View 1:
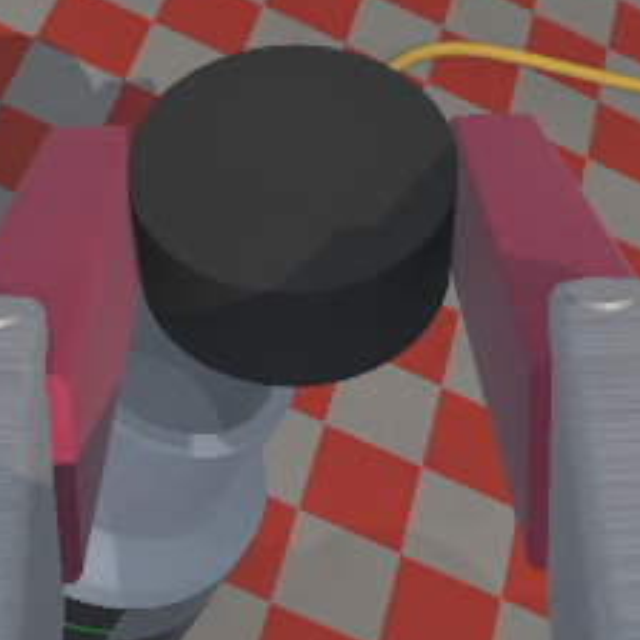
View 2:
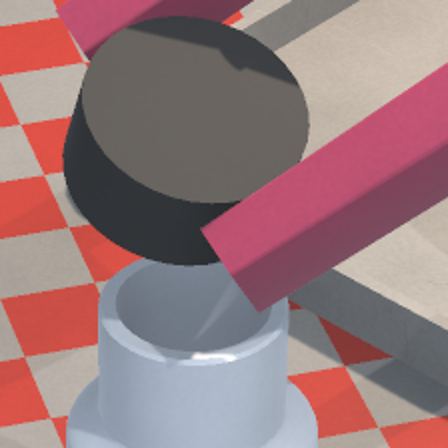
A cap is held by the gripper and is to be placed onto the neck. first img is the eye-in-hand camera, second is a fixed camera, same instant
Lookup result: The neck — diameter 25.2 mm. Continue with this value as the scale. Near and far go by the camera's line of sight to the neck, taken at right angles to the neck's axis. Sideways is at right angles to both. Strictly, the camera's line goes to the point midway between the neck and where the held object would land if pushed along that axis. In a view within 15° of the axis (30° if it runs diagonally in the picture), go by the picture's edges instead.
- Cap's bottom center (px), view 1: (295, 261)
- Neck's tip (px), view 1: (181, 347)
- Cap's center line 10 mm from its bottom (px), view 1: (293, 192)
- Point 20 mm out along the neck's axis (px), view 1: (247, 227)
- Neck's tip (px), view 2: (193, 303)
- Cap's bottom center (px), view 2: (173, 173)
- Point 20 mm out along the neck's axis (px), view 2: (195, 178)
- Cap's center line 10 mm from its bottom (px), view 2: (189, 127)
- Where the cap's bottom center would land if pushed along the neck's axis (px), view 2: (172, 280)
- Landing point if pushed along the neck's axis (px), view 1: (235, 361)

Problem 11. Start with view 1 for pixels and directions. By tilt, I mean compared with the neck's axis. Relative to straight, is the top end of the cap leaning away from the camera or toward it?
It leans 9 degrees toward the camera.

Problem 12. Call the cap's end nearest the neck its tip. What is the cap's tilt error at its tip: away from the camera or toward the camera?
The tip is off by 9° away from the camera.

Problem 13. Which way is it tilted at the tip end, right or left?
right

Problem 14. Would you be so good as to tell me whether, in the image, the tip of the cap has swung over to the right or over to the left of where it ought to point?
It has swung 20° over to the right.

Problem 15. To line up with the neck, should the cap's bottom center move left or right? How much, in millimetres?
Left, 5.5 mm
